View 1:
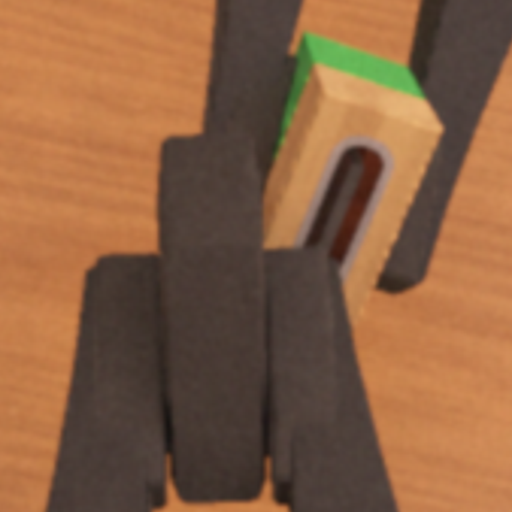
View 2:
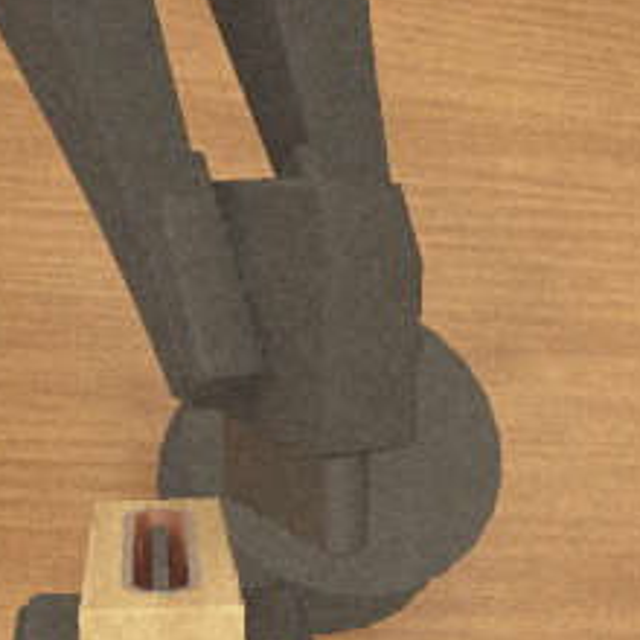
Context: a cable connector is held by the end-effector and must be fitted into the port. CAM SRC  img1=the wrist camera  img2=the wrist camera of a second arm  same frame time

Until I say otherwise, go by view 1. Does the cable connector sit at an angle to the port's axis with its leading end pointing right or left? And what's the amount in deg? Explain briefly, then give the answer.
Leading end at (210, 236)
30 mm back along its center line: (215, 375)
If it were straight, that would be at (215, 375)
The difference has a component of 0.0 px right
At about 11.79 px/mm, that's 0.0 / 11.79 = 0.0 mm
Its tail end leans asin(0.0 / 30) = 0° that way
Answer: 0 deg
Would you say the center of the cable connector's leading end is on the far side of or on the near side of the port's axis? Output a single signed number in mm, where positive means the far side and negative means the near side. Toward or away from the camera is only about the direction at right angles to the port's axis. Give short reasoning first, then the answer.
View 1: leading end at (210, 236), port at (327, 244)
View 2: leading end at (289, 518), port at (159, 546)
Let g be the gap along the axis, d the offset away from view 1's camera, and s the offset to the right in view 1
s ≈ -12.3 mm
In view 1 it looks -3.8 mm out along the axis: 0.41 g + 0.91 d + 0.1 s = -3.8
In view 2 it looks 2.3 mm out along the axis: 0.95 g + 0.28 d - 0.15 s = 2.3
Solving: g = 1.5 mm, d = -3.5 mm
Answer: -3.5
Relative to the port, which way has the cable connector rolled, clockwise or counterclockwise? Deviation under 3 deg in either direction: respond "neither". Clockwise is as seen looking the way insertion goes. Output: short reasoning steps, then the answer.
Across its leading end, its midline runs from (188, 237) to (232, 235)
Matched to the port, that would run from (190, 230) to (231, 243)
So it's rolled about 21° counterclockwise
Answer: counterclockwise
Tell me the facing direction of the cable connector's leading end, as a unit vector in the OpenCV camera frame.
[-0.02, -0.36, 0.93]
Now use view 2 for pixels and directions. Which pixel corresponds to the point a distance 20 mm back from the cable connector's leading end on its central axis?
(290, 306)
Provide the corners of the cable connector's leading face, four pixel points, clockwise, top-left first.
(216, 492), (257, 486), (376, 550), (329, 557)
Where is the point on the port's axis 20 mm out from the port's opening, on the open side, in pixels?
(152, 332)
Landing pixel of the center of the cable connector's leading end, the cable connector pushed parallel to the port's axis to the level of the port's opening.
(289, 534)
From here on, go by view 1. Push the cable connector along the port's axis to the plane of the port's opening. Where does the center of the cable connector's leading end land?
(210, 231)
